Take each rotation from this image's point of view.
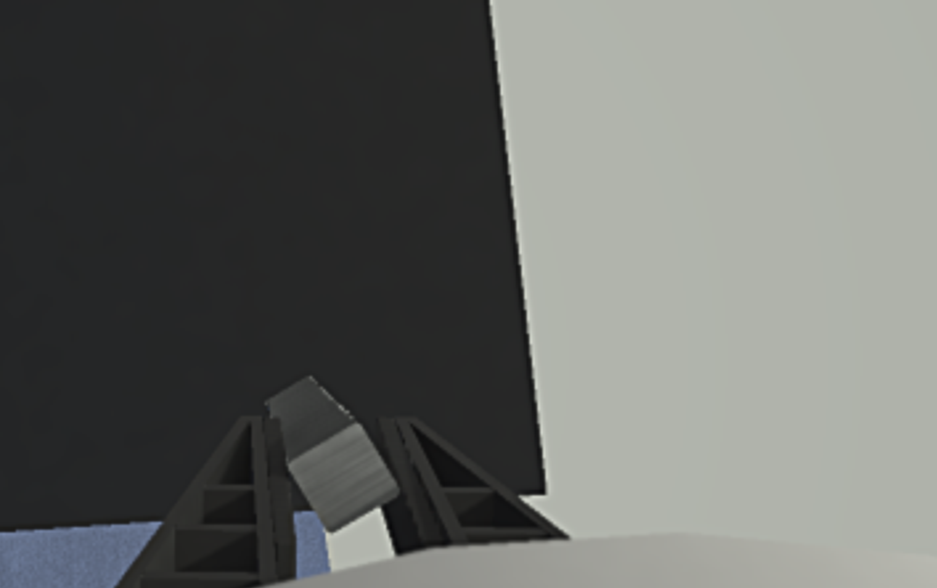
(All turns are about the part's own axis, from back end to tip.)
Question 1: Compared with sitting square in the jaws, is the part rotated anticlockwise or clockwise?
Anticlockwise
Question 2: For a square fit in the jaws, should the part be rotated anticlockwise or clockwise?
Clockwise
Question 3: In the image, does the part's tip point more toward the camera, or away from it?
Away
